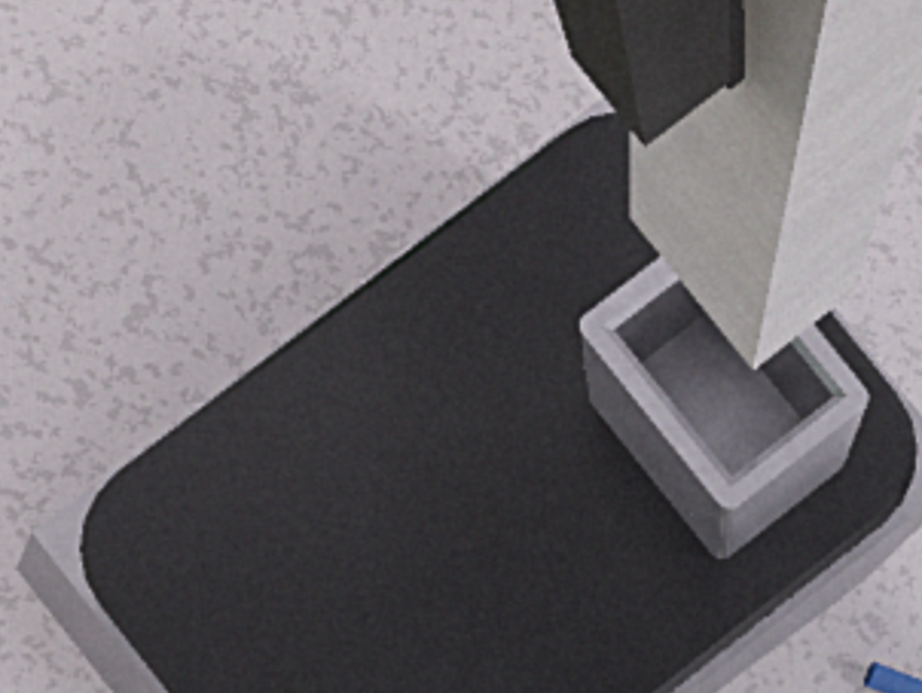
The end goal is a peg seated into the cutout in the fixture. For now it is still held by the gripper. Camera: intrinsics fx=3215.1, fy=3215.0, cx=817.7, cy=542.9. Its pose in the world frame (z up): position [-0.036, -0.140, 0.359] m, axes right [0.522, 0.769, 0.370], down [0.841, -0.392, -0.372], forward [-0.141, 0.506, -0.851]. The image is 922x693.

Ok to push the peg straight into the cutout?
Yes. It's lined up and straight, so guide it straight in.
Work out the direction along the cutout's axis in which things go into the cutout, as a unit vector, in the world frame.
[-0.06, 0.41, -0.91]
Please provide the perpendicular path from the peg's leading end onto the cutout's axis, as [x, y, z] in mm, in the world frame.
[-0.2, -0.3, -0.1]
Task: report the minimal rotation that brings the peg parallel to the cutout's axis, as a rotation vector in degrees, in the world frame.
[0, 0, 0]
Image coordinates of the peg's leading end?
(741, 254)
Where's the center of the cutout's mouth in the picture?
(724, 361)
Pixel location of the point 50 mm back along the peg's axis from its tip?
(769, 72)
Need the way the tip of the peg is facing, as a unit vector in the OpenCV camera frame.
[-0.06, 0.13, 0.99]
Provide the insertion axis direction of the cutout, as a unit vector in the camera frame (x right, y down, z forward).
[-0.05, 0.13, 0.99]
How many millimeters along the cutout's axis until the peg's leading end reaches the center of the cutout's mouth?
Can't tell exactly from nearly end-on: probably 36 to 65 mm. A side view would help.
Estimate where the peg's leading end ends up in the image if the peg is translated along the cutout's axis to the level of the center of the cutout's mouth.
(729, 361)
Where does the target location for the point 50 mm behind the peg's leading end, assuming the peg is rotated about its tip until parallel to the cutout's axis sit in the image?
(763, 73)
